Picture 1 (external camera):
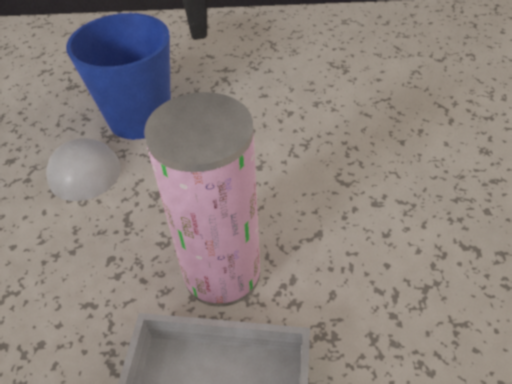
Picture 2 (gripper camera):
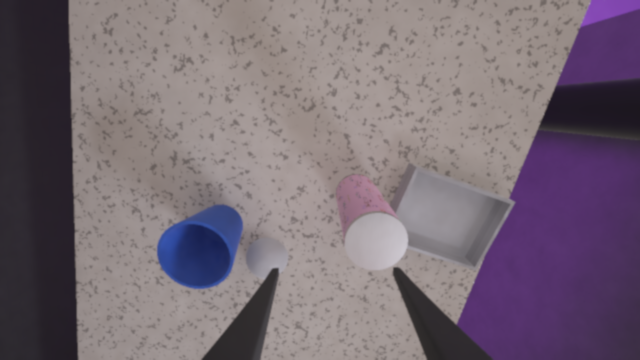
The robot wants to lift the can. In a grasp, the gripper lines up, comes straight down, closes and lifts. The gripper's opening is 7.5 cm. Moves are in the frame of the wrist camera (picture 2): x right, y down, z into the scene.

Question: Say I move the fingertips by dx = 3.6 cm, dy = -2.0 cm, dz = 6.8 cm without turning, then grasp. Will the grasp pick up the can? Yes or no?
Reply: Yes

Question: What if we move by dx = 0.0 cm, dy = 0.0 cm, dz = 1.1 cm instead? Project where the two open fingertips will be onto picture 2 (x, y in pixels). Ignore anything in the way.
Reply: (281, 265) and (388, 265)

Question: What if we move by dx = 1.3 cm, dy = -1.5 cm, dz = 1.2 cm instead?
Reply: (300, 244) and (407, 243)

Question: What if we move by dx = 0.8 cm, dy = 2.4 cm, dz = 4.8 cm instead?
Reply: (297, 280) and (386, 280)

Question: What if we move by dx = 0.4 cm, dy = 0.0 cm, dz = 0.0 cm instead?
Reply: (285, 271) and (398, 270)
